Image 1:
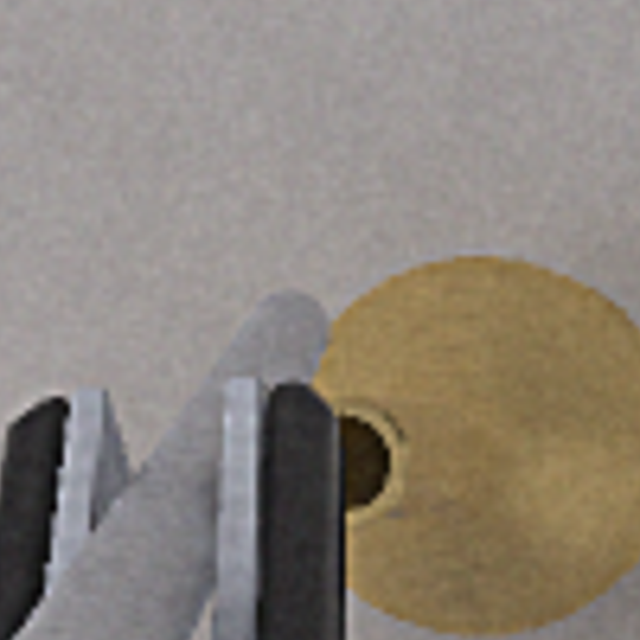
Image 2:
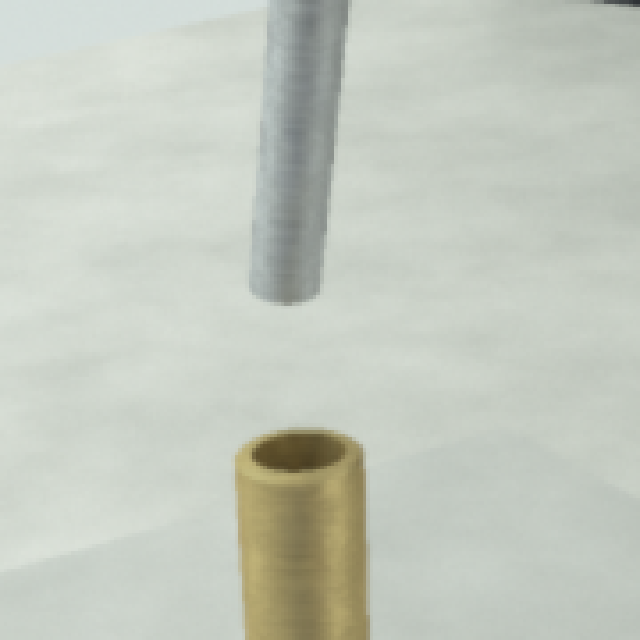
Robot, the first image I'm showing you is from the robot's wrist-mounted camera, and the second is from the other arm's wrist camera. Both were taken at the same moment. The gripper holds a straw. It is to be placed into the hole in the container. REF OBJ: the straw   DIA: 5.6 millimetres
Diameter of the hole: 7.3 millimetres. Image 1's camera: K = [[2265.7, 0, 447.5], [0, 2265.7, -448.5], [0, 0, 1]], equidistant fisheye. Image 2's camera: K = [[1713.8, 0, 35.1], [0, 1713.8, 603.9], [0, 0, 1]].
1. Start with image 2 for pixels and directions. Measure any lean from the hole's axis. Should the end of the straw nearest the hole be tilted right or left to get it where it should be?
right
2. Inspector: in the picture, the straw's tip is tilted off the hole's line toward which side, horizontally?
Left
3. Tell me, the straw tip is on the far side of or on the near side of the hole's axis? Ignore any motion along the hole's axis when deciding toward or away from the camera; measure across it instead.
far side
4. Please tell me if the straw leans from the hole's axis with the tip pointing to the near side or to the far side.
far side
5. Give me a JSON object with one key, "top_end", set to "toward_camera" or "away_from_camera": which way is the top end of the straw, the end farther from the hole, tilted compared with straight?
{"top_end": "toward_camera"}
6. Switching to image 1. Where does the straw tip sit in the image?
(290, 329)
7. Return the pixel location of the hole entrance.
(341, 463)
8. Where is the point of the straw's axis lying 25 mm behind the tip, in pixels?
(249, 399)
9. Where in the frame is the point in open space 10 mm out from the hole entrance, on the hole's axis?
(310, 466)
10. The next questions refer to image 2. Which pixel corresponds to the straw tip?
(284, 286)
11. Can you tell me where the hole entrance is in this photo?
(298, 452)
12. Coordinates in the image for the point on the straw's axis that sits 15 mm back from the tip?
(300, 107)
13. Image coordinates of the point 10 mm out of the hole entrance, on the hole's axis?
(293, 328)
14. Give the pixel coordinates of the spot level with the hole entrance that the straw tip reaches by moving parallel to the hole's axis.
(289, 404)
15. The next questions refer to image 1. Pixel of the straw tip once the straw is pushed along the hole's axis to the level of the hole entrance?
(322, 334)
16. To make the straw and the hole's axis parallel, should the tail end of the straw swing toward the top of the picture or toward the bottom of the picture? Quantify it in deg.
11 deg up
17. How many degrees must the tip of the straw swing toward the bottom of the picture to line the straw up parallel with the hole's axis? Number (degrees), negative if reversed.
11
